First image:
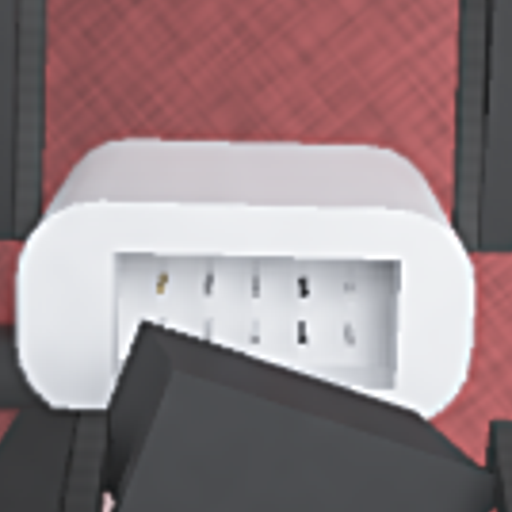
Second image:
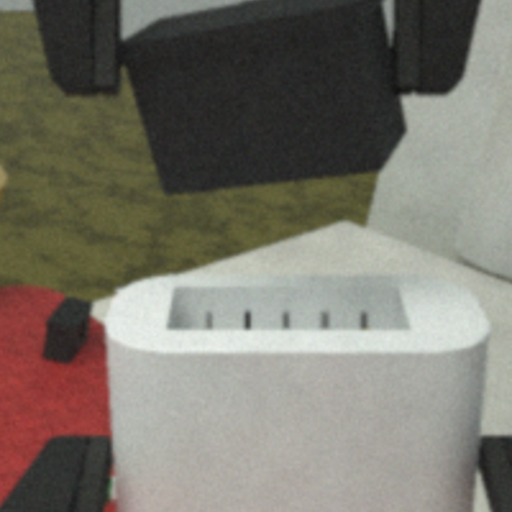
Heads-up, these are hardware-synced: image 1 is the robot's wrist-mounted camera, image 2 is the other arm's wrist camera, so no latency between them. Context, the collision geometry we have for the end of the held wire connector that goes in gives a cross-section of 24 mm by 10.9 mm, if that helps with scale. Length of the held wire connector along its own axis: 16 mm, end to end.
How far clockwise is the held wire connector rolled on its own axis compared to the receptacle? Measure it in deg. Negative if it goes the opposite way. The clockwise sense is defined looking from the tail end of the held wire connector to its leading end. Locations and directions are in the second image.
20.6
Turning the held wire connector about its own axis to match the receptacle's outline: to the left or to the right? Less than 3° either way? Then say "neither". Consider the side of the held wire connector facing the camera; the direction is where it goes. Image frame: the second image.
right
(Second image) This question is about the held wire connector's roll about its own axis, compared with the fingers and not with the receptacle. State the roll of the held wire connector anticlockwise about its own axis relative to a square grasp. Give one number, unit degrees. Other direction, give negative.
-20.4
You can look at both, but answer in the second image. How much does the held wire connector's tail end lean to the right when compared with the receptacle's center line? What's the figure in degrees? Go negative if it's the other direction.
-13.9
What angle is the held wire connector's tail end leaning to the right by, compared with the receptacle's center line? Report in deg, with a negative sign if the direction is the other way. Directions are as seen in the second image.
-13.9
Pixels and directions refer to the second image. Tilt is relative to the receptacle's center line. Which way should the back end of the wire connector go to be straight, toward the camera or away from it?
Away from the camera, by 2.8°.
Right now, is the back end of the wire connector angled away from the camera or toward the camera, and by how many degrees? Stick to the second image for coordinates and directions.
Toward the camera, 2.8 degrees
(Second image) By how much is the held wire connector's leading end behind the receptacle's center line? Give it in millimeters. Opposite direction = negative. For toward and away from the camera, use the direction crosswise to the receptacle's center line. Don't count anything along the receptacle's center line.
4.6
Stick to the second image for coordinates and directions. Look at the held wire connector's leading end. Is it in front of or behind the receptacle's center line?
behind
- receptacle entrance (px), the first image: (255, 321)
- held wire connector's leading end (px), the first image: (256, 428)
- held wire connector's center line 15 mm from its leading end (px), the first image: (309, 495)
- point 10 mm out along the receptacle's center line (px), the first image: (255, 356)
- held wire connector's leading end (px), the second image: (285, 165)
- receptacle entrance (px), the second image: (287, 307)
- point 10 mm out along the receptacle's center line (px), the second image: (288, 217)
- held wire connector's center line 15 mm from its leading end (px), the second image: (250, 24)
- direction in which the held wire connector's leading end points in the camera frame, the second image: [0.24, 0.88, 0.40]
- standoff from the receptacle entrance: 14.2 mm
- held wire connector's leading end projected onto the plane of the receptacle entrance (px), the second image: (284, 290)
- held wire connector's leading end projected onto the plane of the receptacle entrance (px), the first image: (256, 371)
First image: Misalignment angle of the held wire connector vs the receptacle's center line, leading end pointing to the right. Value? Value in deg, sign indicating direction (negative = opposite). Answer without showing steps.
-14.1
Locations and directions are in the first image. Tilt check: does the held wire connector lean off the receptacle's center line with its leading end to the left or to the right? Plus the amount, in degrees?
left, 14.1°
